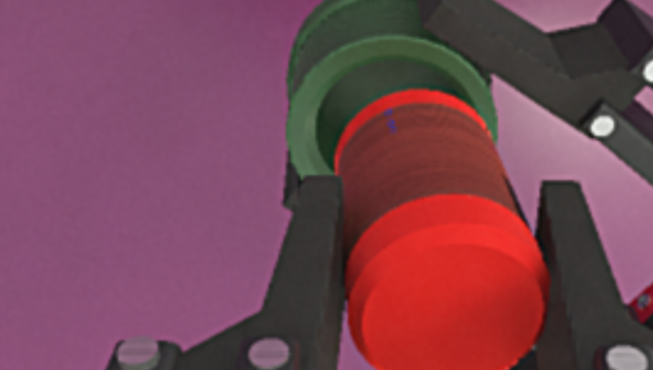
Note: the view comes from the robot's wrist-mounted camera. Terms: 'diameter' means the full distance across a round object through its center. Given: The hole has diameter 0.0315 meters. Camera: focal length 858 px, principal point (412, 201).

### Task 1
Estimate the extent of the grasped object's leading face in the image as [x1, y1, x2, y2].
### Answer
[345, 95, 480, 216]
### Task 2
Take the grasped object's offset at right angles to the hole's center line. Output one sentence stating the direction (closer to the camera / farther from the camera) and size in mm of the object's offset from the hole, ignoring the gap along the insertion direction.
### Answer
The object is 1.4 mm closer to the camera.
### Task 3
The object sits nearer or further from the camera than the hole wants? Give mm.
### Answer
Nearer, 1.4 mm.
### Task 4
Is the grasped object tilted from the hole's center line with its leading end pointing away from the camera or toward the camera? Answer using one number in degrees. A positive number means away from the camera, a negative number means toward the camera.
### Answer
2
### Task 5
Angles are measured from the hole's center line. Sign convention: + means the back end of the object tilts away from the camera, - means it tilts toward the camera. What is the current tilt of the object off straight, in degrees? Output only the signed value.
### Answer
-2
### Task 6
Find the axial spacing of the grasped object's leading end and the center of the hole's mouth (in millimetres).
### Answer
11.6 mm
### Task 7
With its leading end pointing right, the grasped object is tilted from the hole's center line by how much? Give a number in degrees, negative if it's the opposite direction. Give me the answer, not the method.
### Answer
-4
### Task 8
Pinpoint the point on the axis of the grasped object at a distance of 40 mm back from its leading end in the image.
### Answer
(445, 284)
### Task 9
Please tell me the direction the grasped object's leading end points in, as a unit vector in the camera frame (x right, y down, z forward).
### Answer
[-0.12, -0.52, 0.85]
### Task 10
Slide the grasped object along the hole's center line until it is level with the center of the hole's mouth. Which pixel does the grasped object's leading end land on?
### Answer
(410, 129)
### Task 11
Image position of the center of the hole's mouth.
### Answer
(392, 136)
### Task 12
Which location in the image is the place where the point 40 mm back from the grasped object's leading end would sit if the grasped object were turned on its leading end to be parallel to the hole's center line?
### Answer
(426, 294)
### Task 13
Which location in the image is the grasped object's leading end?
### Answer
(413, 158)
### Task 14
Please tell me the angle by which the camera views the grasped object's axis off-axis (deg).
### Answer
29°
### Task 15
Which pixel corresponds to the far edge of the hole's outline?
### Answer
(397, 201)
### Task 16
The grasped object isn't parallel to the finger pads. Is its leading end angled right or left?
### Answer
left
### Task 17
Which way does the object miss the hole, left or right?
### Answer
right
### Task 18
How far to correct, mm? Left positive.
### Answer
3.8 mm
